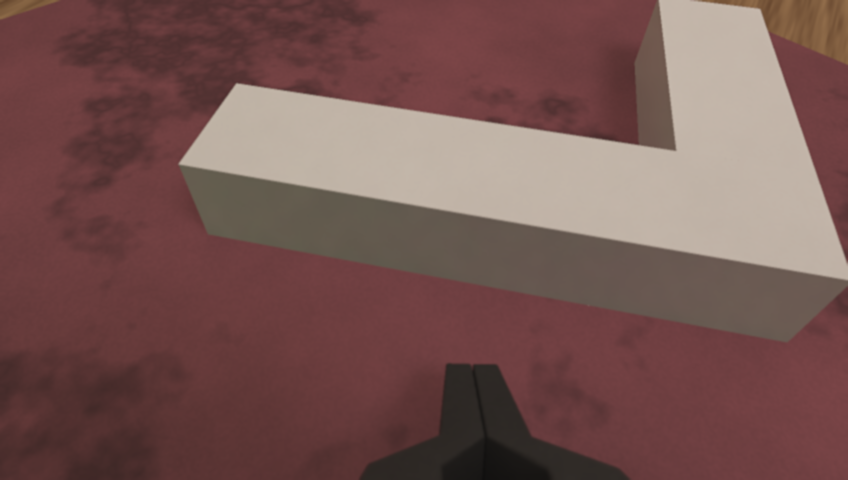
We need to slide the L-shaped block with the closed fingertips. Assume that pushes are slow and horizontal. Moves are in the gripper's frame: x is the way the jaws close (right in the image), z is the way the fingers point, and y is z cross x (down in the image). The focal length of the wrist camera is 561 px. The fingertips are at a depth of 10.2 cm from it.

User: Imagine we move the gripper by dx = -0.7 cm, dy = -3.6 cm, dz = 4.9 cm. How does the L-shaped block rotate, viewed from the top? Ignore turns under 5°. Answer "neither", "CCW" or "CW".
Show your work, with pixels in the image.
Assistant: The push goes from (470, 398) to (432, 166).
In the image, it goes mostly up.
The center of mass is at (578, 166). Projected to the push's height, it's at (573, 179).
The push's line passes left of the center of mass.
Pushing up, left of the center of mass, turns it clockwise.
Answer: CW

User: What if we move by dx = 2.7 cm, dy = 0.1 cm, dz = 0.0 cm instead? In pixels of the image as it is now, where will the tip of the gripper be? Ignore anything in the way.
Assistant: (616, 407)
